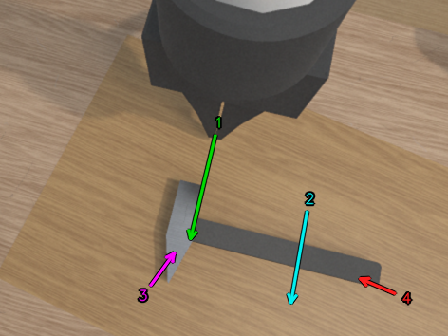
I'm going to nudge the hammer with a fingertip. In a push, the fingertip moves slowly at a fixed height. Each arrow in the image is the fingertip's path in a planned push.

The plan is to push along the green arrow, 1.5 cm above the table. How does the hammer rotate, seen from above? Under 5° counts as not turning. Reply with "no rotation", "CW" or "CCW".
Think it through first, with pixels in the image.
The push goes from [215, 135] to [190, 238].
In the image, it goes mostly down.
The center of mass is at [194, 226].
The push's line passes through the center of mass.
Pushing down, through the center of mass, slides it with almost no turn.
Answer: no rotation
